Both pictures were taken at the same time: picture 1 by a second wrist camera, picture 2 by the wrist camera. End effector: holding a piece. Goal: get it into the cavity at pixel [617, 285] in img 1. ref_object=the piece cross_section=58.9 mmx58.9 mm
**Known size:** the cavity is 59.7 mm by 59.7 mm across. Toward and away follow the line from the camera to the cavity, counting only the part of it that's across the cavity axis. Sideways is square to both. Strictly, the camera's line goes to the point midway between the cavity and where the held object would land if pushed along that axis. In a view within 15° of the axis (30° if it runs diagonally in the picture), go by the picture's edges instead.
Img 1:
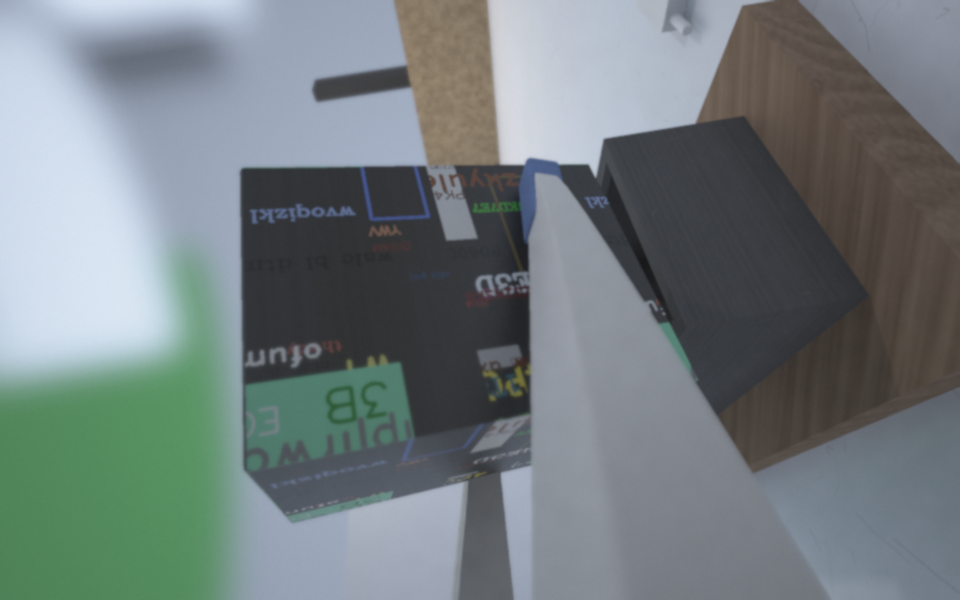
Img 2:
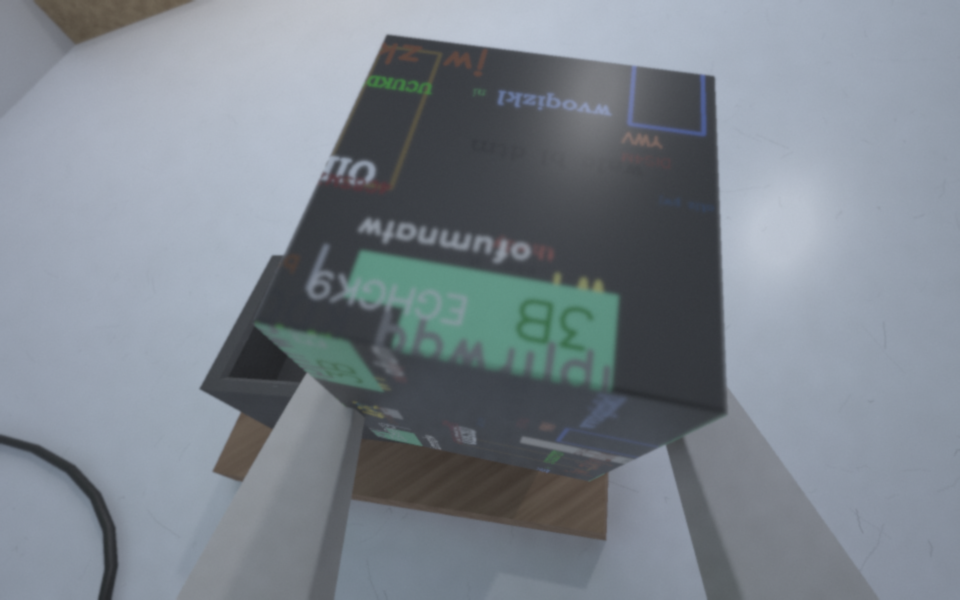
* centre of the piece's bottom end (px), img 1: (584, 320)
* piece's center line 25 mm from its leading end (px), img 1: (500, 332)
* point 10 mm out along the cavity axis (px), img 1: (591, 290)
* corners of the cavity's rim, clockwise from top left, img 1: (607, 170), (668, 317), (626, 388), (585, 266)
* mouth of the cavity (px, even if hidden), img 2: (443, 319)
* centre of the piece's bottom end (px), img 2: (500, 358)
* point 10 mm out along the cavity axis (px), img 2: (435, 306)
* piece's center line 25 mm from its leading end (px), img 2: (503, 326)
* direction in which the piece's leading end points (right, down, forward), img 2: [0.00, 0.45, 0.89]
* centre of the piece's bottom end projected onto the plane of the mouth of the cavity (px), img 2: (518, 392)
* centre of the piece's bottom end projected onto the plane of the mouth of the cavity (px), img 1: (672, 305)
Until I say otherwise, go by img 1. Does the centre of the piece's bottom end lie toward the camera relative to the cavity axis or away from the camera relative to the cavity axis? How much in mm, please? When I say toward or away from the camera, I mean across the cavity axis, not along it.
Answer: 44.4 mm toward
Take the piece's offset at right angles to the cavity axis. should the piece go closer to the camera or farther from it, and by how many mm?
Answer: farther from the camera, 44.4 mm
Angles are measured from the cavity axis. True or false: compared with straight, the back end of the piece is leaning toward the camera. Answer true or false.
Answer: true
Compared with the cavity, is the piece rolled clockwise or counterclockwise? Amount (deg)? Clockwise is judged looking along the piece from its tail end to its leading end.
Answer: 2 degrees clockwise
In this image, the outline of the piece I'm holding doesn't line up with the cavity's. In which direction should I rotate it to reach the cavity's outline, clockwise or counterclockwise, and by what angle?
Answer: Counterclockwise, 2°.
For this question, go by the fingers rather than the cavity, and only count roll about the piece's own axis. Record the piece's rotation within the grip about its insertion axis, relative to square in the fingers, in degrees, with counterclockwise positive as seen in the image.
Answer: -12°
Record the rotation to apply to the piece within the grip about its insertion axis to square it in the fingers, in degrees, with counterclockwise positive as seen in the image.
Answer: +12°
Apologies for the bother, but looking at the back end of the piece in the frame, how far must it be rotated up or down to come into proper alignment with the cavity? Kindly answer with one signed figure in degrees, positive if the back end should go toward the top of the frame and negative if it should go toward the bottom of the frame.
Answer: -2°
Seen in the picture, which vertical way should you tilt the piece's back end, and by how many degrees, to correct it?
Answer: Down, 2°
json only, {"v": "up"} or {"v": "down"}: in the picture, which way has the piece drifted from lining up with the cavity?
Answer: {"v": "down"}
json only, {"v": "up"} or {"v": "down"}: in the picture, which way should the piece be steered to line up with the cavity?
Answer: {"v": "up"}
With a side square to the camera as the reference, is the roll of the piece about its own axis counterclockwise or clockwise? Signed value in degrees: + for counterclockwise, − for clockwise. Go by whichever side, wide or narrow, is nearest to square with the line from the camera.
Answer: 25
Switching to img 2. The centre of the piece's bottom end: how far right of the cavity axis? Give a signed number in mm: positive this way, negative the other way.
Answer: 10.2
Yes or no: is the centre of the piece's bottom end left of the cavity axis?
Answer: no
